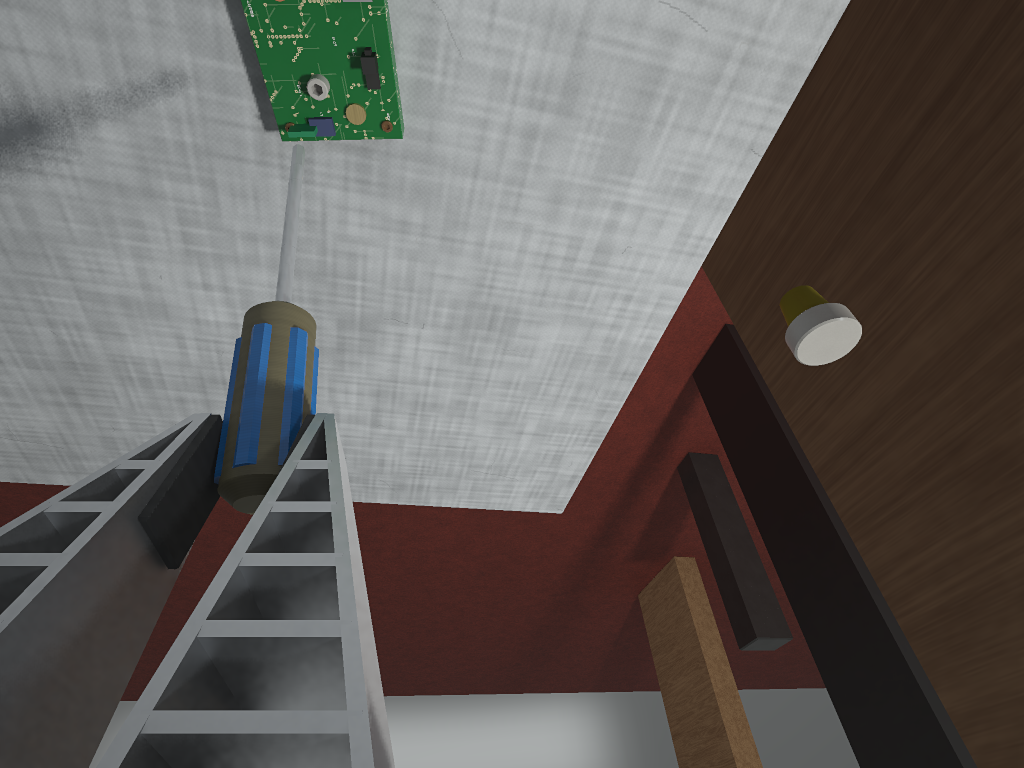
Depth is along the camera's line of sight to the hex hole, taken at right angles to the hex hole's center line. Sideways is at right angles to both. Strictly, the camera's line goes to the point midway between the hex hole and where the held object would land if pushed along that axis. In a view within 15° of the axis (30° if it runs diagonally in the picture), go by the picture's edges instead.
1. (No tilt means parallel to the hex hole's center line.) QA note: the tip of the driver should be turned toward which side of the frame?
Right
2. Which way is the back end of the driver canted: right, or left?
It's canted right.
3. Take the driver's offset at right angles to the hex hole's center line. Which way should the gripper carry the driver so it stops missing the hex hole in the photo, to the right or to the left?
It should carry it to the left.
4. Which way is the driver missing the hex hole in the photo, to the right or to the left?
It's missing it to the right.
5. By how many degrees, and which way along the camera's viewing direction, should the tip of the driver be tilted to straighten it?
6.0° away from the camera
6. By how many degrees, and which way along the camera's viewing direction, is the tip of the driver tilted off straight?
6.0° toward the camera
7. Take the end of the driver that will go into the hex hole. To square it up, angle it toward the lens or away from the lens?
Away from the lens
